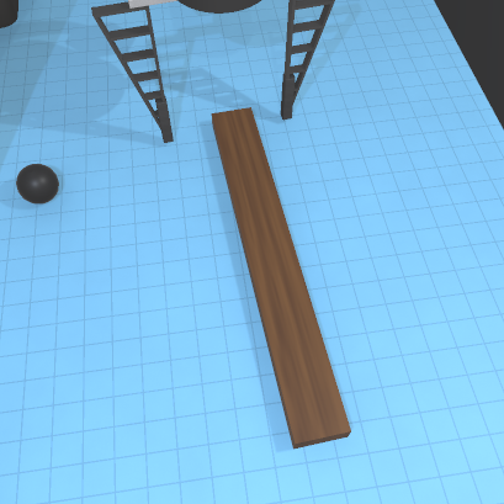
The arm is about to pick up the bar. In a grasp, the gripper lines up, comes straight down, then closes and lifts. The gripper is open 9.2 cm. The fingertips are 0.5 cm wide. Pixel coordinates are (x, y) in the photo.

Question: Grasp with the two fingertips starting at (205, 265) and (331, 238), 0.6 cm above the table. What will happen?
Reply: It's held firmly, and lifts cleanly.
